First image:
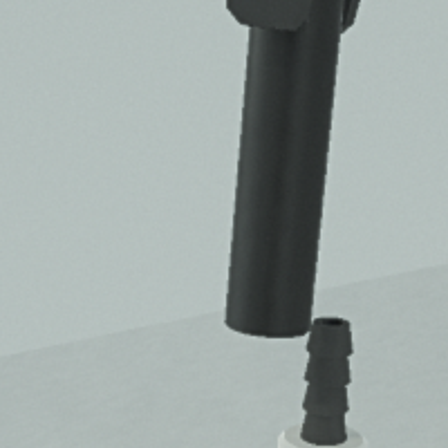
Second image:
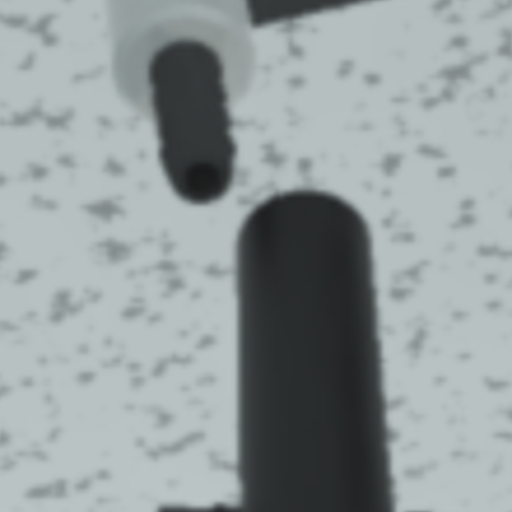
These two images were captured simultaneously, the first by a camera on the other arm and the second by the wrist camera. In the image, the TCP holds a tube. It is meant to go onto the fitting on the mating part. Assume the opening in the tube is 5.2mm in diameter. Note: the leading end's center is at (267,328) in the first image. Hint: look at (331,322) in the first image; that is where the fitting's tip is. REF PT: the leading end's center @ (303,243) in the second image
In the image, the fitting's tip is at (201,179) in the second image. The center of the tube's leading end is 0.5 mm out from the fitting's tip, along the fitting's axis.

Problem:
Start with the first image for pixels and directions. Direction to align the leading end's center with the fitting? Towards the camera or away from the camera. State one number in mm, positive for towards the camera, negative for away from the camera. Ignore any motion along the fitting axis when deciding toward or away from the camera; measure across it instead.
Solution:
-5
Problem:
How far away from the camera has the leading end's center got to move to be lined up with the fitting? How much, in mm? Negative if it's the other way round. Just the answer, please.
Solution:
5
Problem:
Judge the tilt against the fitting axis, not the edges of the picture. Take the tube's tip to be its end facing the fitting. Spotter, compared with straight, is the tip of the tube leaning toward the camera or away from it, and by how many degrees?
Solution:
Toward the camera, 5°
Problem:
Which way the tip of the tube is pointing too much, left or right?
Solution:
It points too much to the left.
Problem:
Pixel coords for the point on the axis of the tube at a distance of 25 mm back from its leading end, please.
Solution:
(291,63)
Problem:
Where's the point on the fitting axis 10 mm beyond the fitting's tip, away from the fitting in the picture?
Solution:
(338,224)
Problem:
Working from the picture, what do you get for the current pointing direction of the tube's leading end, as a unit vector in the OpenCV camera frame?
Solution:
[-0.08, 0.96, 0.27]
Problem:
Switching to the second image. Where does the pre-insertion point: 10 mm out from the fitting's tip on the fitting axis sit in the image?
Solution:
(216,276)
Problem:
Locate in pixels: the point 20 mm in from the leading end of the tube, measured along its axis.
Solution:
(313,448)
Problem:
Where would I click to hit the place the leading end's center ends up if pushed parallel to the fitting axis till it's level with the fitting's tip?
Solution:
(302,238)
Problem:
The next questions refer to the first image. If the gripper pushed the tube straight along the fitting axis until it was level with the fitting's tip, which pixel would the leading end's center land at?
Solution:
(266,333)
